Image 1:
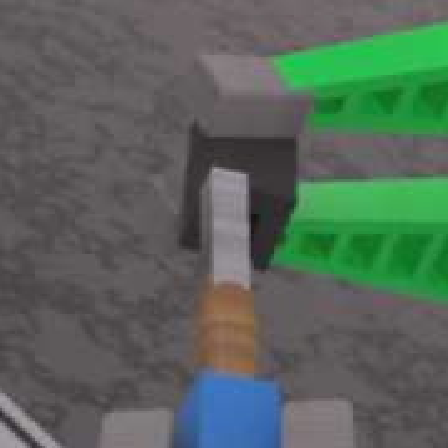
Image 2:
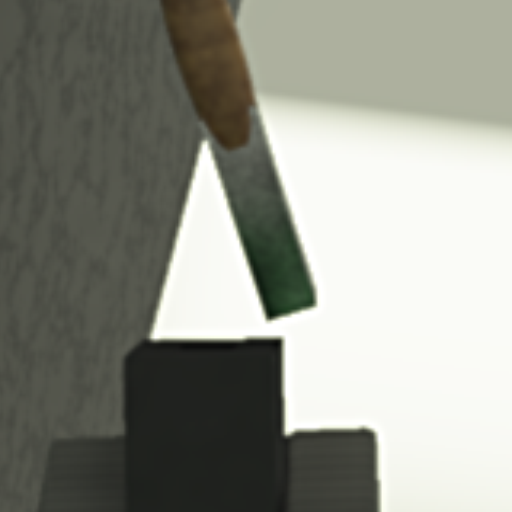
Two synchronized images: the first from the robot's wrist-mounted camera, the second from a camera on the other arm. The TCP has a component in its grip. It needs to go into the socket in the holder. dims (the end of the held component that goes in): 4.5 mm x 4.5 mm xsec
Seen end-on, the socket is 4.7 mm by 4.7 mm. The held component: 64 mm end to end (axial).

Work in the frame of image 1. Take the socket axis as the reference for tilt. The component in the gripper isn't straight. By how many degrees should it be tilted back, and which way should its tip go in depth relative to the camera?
17.6°, tip away from the camera

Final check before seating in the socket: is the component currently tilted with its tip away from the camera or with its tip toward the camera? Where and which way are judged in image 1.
It is tilted with its tip 17.6° toward the camera.

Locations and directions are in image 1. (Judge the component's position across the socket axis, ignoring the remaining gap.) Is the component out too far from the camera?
No

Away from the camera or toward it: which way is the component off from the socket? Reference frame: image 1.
toward

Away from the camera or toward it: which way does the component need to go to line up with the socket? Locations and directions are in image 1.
away

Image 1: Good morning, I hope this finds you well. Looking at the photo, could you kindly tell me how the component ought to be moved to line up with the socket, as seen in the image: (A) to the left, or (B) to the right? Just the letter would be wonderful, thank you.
B

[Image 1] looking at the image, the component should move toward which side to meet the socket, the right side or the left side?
the right side

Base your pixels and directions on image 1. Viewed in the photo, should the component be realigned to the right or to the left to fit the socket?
Right

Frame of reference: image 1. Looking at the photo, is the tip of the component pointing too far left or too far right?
It's pointing too far left.
